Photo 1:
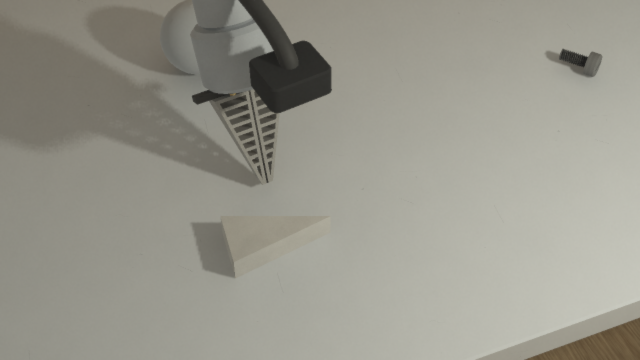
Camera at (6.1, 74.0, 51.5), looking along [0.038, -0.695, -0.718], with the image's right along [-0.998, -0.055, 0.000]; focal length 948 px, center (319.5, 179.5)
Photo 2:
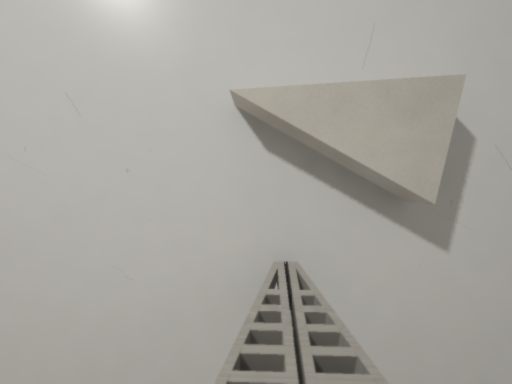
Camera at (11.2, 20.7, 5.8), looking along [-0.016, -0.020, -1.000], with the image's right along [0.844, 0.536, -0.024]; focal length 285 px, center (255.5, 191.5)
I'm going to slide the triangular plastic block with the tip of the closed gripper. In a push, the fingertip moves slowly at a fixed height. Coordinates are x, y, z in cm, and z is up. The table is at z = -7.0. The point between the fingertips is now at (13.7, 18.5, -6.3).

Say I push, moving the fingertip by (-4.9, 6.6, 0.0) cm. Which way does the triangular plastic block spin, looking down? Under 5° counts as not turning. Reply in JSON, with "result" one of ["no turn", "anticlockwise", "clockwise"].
{"result": "clockwise"}

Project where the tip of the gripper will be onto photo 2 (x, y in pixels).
(270, 73)

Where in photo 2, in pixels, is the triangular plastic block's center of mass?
(366, 128)

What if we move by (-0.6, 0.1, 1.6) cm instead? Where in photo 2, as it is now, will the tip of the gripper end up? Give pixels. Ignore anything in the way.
(275, 268)

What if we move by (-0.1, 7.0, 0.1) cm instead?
(375, 125)

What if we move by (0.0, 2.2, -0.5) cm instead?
(312, 221)
